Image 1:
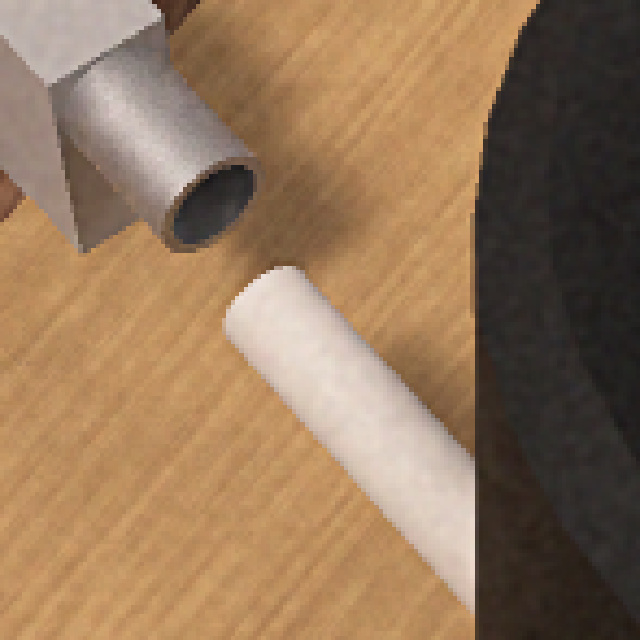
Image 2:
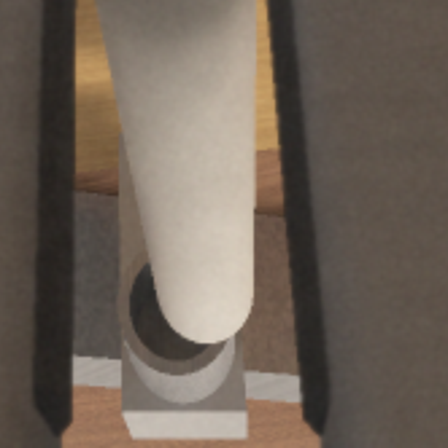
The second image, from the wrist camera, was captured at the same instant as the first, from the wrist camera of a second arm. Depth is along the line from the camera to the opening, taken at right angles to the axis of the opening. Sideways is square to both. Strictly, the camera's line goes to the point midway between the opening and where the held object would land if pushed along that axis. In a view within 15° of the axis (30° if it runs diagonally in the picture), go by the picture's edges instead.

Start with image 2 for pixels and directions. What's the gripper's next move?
Shift the held pipe 3 mm left and 1 mm up in the image. Then slide it straight in.
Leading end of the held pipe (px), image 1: (264, 304)
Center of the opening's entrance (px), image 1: (214, 204)
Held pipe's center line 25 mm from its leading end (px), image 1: (416, 473)
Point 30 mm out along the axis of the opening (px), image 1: (392, 399)
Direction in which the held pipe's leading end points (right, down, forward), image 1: [-0.61, -0.67, 0.41]
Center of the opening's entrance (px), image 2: (175, 305)
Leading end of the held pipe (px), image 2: (204, 286)
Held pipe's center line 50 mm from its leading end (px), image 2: (189, 135)
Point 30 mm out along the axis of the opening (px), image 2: (163, 236)
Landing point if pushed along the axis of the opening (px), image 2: (207, 314)
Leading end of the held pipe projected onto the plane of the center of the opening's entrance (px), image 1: (185, 217)
